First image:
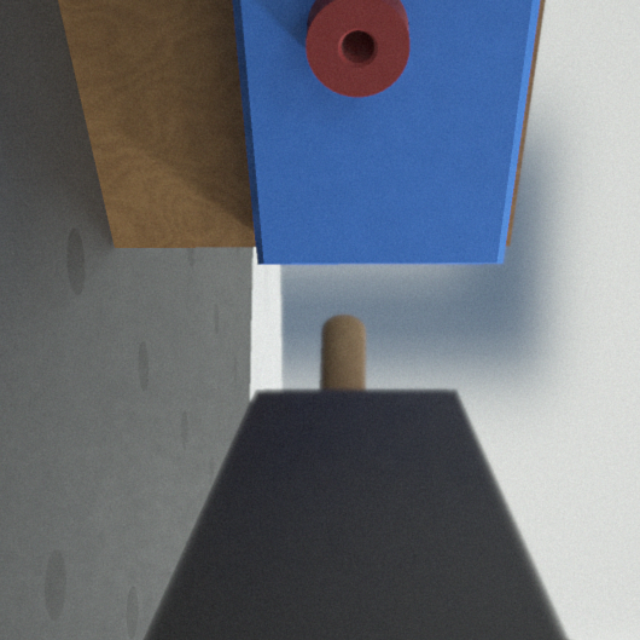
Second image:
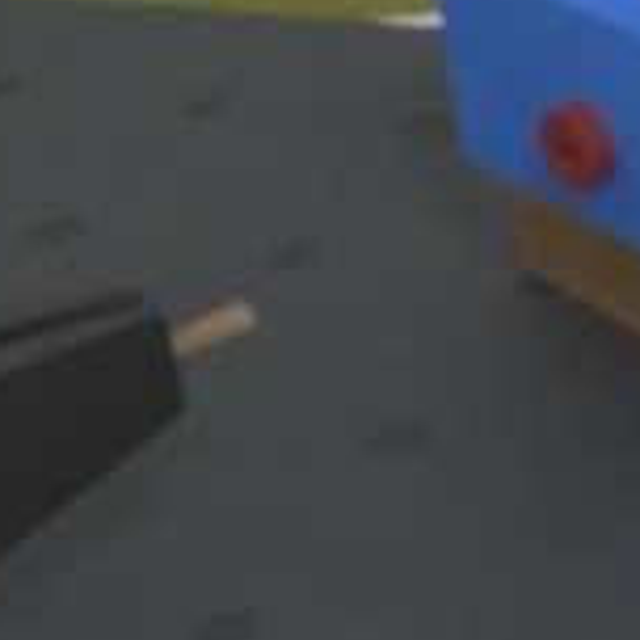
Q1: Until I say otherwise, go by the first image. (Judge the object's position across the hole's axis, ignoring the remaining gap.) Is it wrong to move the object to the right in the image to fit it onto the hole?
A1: No
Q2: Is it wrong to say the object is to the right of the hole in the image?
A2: Yes
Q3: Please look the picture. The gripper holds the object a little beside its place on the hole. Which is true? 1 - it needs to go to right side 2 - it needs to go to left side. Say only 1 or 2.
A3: 1
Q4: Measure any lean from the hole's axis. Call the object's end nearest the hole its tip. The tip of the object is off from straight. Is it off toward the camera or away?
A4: away
